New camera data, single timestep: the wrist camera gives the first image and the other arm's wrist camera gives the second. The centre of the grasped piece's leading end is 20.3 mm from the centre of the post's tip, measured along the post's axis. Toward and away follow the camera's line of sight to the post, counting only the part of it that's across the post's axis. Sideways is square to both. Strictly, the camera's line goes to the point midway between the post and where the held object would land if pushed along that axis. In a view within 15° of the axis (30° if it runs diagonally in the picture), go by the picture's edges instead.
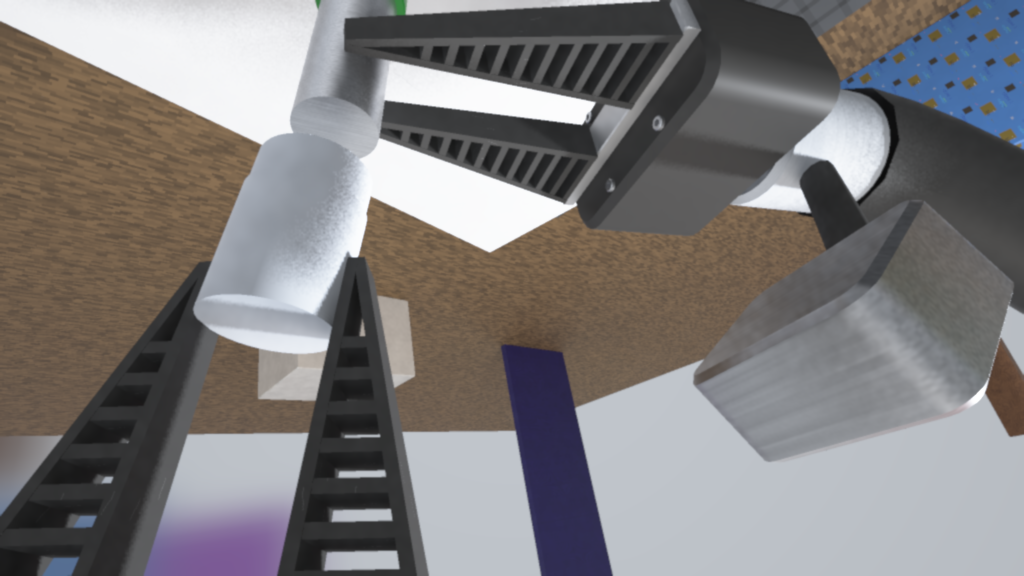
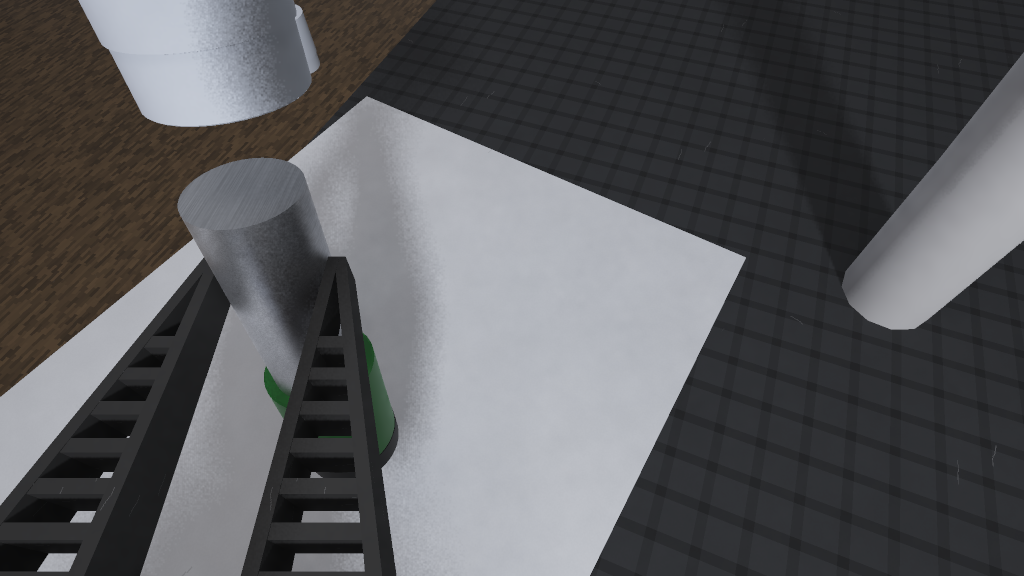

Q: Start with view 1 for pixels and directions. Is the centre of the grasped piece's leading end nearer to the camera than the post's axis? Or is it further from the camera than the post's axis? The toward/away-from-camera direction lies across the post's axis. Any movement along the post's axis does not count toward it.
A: nearer
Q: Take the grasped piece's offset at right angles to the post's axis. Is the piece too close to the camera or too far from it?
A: Too close
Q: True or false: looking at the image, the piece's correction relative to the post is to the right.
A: True
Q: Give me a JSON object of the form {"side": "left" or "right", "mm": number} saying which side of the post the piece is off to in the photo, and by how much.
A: {"side": "left", "mm": 2.4}
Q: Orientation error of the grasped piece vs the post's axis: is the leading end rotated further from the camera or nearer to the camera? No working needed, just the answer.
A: nearer
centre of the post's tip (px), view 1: (335, 130)
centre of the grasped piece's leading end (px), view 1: (317, 172)
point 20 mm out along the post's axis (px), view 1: (324, 183)
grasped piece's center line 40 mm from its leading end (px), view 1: (274, 306)
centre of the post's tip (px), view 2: (243, 191)
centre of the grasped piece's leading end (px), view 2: (229, 92)
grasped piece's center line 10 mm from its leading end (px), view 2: (207, 33)
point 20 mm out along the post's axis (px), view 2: (202, 99)
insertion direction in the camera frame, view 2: [0.00, 0.69, 0.72]
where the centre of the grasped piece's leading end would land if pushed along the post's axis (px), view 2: (267, 185)
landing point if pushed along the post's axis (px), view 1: (328, 118)
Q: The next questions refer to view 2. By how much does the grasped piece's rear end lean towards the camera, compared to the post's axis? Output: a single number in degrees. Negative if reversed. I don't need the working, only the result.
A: -4
